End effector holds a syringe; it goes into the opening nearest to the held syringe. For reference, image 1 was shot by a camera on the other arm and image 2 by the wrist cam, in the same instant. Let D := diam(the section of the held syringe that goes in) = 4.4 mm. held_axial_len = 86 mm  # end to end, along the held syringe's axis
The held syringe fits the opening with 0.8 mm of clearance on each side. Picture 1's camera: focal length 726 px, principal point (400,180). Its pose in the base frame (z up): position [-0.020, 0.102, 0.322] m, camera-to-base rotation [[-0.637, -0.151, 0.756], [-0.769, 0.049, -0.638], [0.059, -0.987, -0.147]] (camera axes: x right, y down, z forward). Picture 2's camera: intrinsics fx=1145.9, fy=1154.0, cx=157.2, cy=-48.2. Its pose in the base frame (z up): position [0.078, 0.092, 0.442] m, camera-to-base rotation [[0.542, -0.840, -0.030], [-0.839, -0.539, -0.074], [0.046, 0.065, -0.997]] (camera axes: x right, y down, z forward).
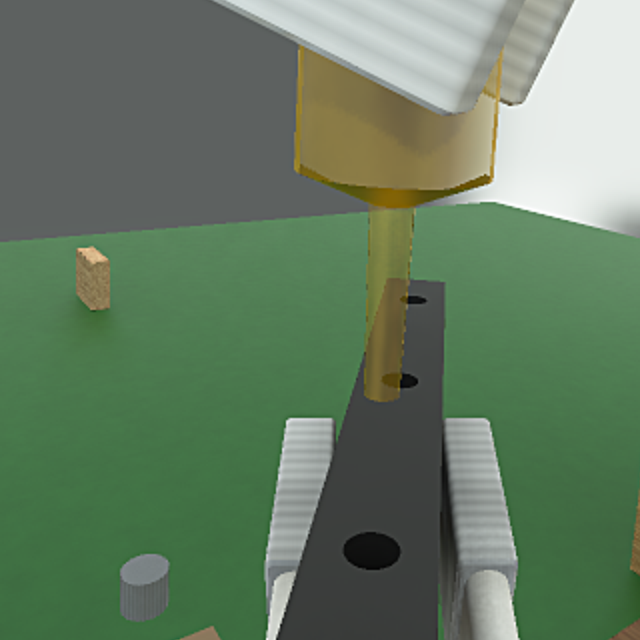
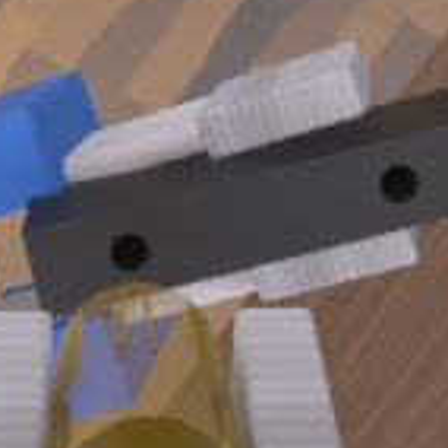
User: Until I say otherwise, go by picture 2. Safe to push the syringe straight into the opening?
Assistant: Yes. It's lined up and straight, so push it straight in.
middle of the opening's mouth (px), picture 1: (371,550)
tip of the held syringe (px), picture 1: (381,393)
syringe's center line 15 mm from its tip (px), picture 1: (389,247)
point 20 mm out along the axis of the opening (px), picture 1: (382,365)
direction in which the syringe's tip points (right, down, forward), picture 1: [-0.06, 0.99, 0.15]
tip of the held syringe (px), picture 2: (133,293)
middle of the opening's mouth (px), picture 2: (129,252)
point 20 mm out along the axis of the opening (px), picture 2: (132,301)
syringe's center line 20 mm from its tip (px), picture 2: (137,354)
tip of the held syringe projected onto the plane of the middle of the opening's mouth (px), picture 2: (130,252)
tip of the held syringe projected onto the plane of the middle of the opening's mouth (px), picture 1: (372,549)
